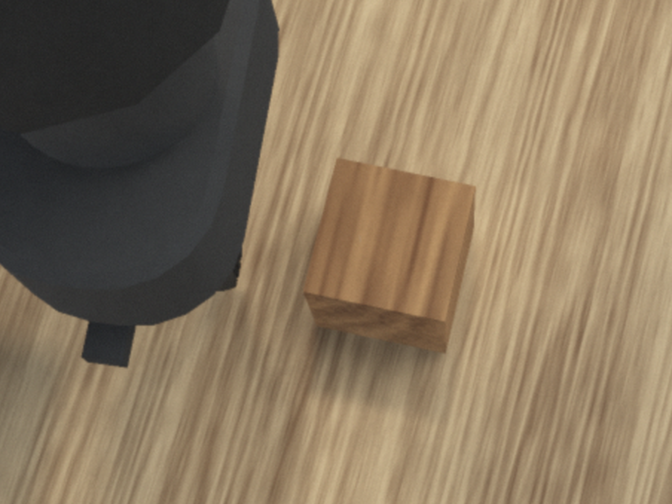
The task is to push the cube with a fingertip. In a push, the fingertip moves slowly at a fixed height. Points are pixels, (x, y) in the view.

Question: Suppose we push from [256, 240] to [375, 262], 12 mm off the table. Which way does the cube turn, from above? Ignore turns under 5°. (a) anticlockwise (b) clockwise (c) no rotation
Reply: c
